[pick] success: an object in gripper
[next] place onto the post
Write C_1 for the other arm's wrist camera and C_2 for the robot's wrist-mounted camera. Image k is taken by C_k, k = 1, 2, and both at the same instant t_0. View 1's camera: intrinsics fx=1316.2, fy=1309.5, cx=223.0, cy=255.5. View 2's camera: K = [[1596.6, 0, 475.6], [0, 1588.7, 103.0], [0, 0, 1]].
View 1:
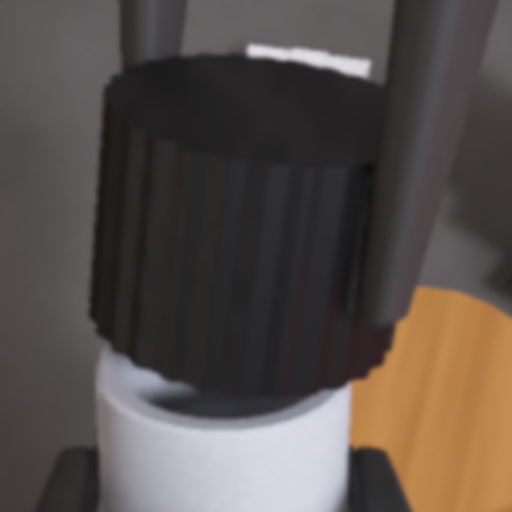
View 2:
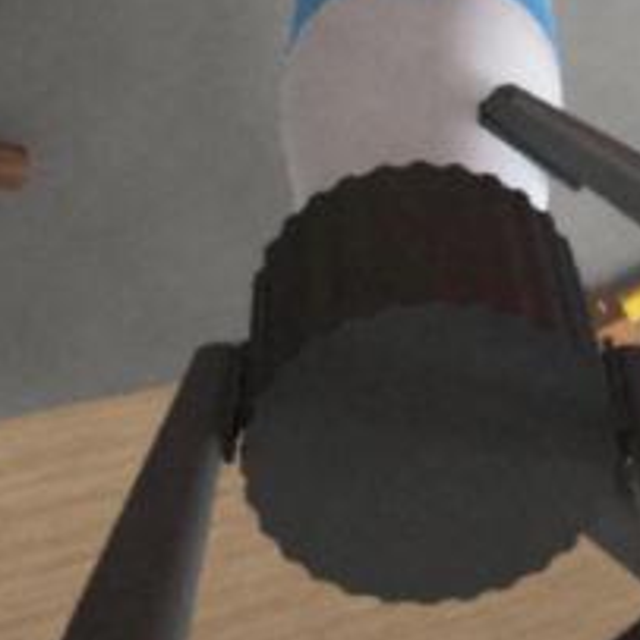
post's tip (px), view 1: [223, 362]
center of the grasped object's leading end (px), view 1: [241, 316]
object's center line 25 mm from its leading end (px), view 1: [267, 113]
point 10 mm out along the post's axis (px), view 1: [223, 286]
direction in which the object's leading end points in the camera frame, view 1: [-0.11, 0.89, 0.43]
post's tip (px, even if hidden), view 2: [419, 296]
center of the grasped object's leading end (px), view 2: [417, 305]
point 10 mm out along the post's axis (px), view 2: [418, 355]
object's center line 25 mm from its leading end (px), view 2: [431, 454]
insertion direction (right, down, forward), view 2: [-0.02, -0.52, 0.86]
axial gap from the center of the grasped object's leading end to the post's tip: 5.1 mm
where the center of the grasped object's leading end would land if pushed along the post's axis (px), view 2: [418, 276]
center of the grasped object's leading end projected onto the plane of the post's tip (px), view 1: [241, 354]
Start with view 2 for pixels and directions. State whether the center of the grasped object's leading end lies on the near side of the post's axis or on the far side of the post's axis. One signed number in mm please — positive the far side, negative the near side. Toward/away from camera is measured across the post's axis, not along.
-2.7
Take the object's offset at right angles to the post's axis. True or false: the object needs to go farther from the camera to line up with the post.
True
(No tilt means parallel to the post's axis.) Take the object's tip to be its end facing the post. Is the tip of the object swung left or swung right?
It's swung left.
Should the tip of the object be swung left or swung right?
It should be swung right.
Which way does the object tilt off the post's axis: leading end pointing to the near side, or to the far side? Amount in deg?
far side, 4.9°
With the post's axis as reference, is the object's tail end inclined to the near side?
yes
